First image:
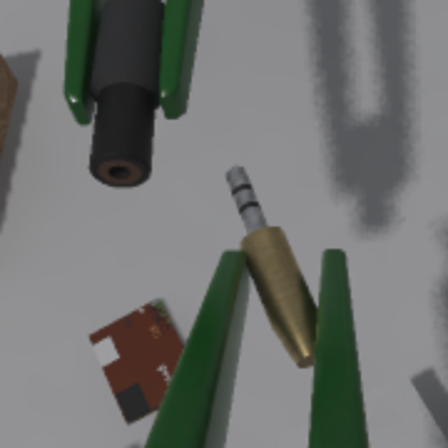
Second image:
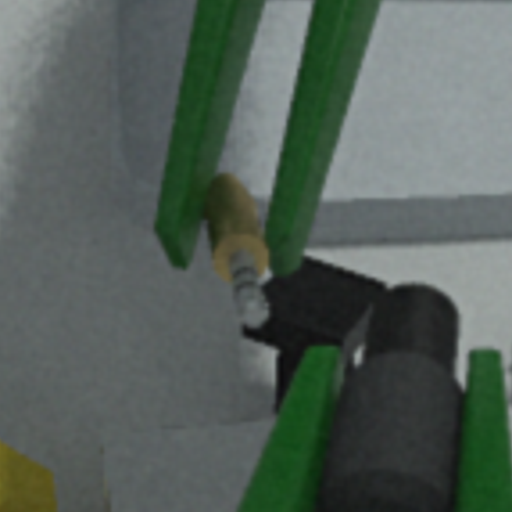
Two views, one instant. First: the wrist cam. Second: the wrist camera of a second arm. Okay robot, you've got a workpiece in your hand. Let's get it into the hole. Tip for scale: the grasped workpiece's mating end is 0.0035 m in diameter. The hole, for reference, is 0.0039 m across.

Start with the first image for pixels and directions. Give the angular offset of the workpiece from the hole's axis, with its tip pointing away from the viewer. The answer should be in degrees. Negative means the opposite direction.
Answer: 4
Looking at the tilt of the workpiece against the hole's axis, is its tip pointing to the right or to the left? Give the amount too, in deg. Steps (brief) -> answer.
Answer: Tip at (234, 170)
30 mm back along its center line: (298, 327)
If it were straight, that would be at (236, 340)
The difference has a component of 61.3 px to the right
At about 6.87 px/mm, that's 61.3 / 6.87 = 8.9 mm
Its rear end leans asin(8.9 / 30) = 17° that way, so its tip points to the left
Final answer: left, 17 degrees
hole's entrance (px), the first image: (119, 172)
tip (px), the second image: (253, 316)
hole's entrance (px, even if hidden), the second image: (415, 319)
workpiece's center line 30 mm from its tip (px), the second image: (228, 204)
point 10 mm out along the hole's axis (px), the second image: (421, 275)
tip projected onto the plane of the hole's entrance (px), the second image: (252, 319)
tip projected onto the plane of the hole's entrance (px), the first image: (234, 166)
